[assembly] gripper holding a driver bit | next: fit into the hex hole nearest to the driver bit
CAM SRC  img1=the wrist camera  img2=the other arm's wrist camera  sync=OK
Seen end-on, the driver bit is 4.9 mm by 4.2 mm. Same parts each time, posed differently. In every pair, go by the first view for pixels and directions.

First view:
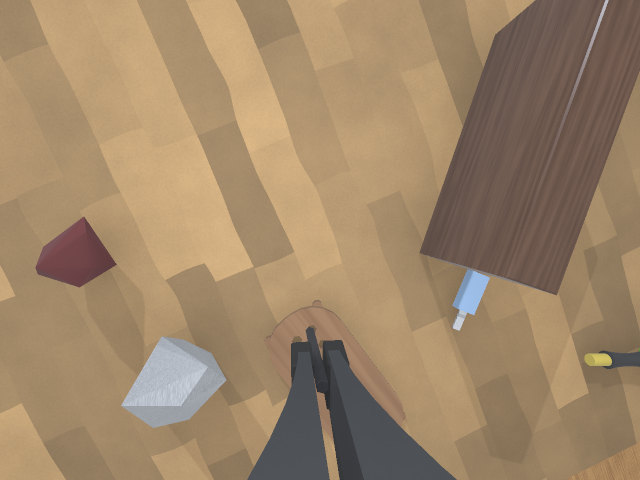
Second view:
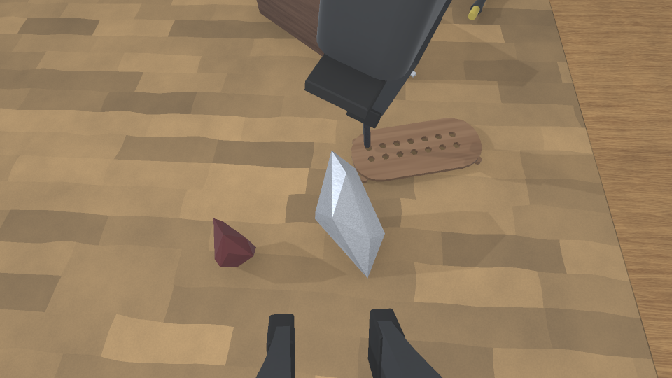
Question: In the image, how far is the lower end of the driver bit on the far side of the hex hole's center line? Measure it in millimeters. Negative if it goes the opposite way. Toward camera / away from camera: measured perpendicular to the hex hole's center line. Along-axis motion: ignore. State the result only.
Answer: -0.9

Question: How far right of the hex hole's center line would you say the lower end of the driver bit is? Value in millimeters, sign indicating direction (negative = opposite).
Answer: -1.0

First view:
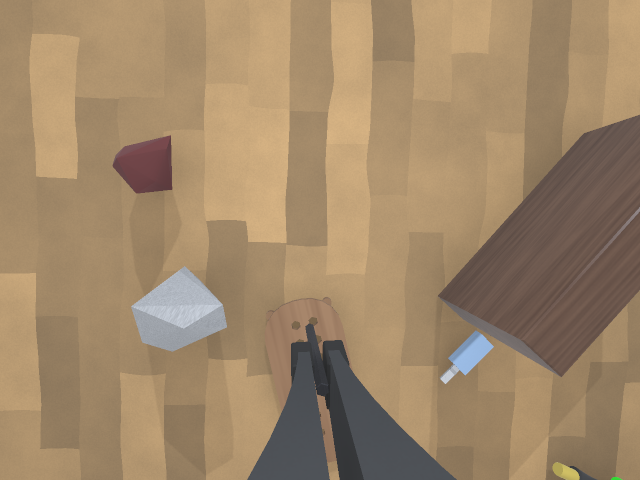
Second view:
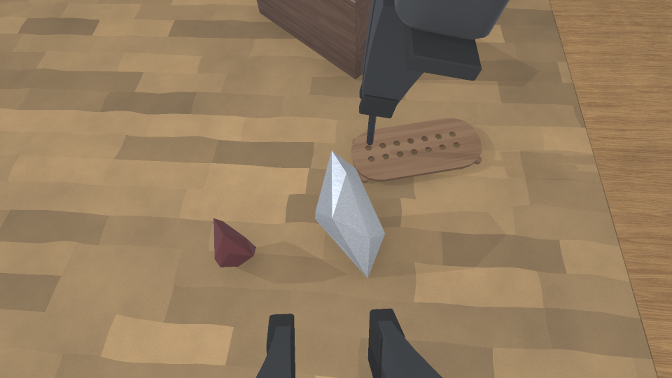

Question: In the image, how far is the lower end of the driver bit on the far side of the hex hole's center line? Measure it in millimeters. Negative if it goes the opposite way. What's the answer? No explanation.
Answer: 0.4

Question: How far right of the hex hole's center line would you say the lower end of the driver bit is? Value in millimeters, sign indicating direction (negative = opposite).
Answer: -2.1

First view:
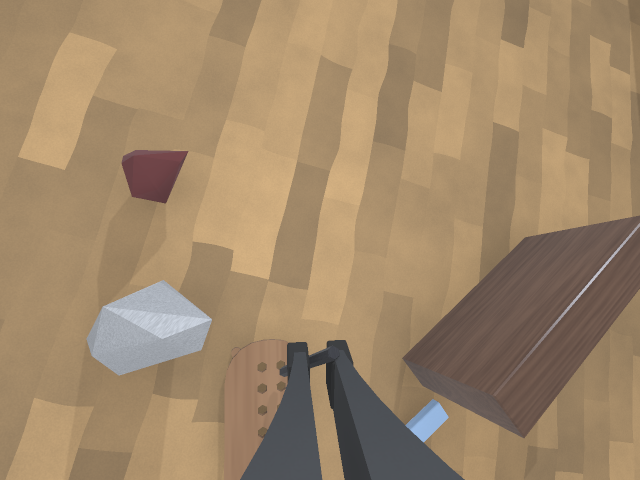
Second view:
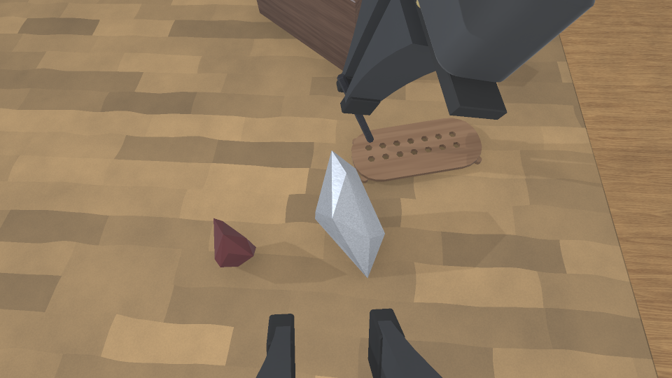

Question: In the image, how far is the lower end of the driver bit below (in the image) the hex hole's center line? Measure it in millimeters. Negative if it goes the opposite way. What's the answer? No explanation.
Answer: 1.3

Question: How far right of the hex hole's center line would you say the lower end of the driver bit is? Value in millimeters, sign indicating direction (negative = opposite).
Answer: 0.3

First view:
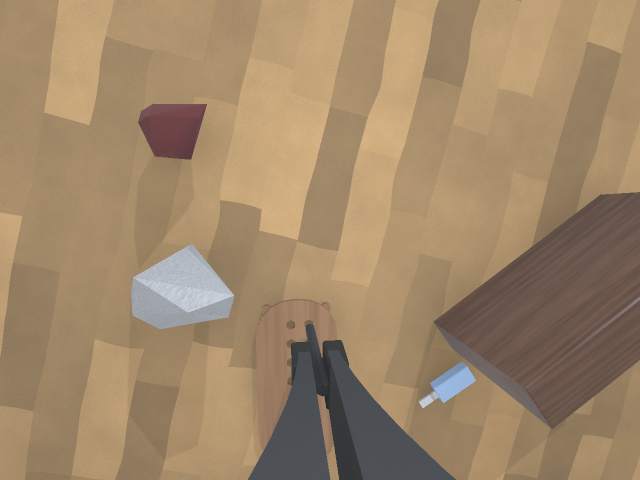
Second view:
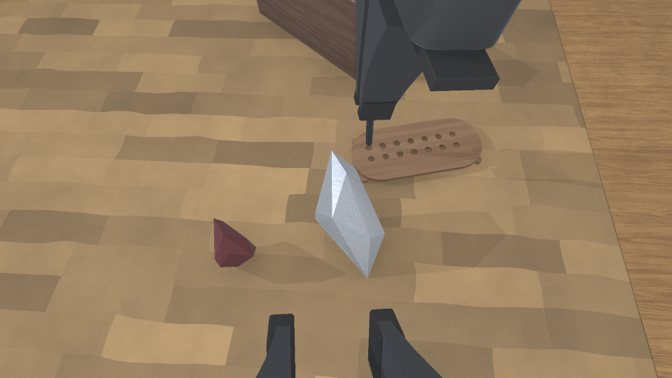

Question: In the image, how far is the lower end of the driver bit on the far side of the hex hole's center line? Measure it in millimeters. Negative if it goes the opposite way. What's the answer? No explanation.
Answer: 0.0

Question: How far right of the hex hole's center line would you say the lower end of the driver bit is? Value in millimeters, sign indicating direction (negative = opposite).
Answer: 0.0
